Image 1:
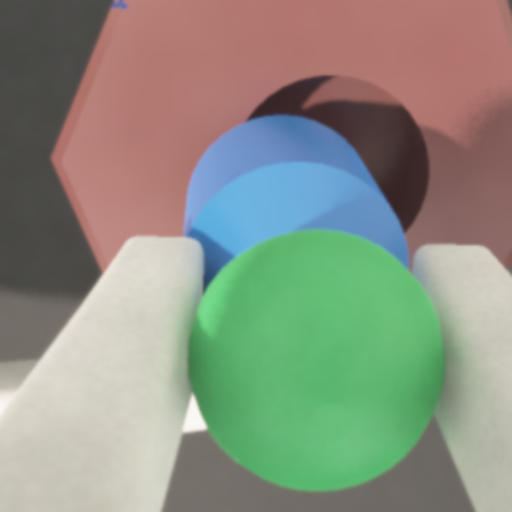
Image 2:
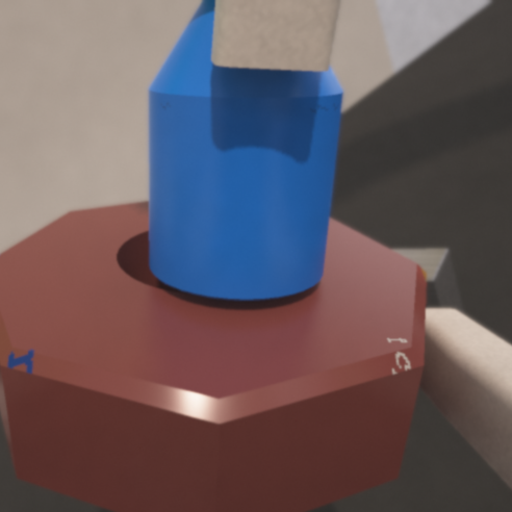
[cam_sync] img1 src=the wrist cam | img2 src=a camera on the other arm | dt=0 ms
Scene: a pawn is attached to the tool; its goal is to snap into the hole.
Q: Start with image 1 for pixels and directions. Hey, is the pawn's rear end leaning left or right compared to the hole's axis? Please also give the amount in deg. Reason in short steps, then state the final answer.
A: Leading end at x=279, y=205
50 mm back along its center line: x=315, y=355
If it were straight, that would be at x=278, y=352
The difference has a component of 36.6 px right
At about 10.14 px/mm, that's 36.6 / 10.14 = 3.6 mm
Its rear end leans asin(3.6 / 50) = 4° that way, so its leading end points left
Answer: Right, 4 deg
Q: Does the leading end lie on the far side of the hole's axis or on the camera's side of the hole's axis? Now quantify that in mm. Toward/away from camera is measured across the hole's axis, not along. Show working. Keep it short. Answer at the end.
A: Image 1: leading end at x=279, y=205, hole at x=329, y=174
Image 2: leading end at x=234, y=266, hole at x=202, y=254
Let g be the gap along the axis, d the offset away from image 1's camera, and s the offset to the right in image 1
s ≈ -7.9 mm
In image 1 it looks 3.3 mm out along the axis: 0.26 g + 0.96 d + 0.1 s = 3.3
In image 2 it looks -1.8 mm out along the axis: 0.91 g + 0.08 d + 0.4 s = -1.8
Solving: g = 1.1 mm, d = 3.9 mm
Answer: Far side, 3.9 mm
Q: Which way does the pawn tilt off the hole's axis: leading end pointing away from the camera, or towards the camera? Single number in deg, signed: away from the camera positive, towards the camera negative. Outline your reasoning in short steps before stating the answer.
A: If it were straight, the pawn would be seen about 17° from end-on
It's seen about 18° from end-on
Its rear end leans 18 - 17 = 1° away from the camera, so its leading end points towards the camera
Answer: -1
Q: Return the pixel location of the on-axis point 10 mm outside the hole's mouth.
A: x=333, y=192
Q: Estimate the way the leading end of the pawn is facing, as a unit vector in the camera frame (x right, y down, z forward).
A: [-0.07, -0.28, 0.96]
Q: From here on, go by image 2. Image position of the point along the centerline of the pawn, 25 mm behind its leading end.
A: x=243, y=108
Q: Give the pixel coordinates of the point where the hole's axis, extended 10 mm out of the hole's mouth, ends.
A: x=203, y=200
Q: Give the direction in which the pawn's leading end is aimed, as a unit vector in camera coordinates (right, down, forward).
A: [0.00, 0.93, 0.37]
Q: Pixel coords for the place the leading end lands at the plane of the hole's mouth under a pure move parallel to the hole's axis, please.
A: x=234, y=272
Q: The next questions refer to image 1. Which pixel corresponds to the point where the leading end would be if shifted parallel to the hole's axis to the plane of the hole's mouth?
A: x=279, y=203
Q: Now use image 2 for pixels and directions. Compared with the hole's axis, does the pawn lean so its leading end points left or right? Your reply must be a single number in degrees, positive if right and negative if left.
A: 0
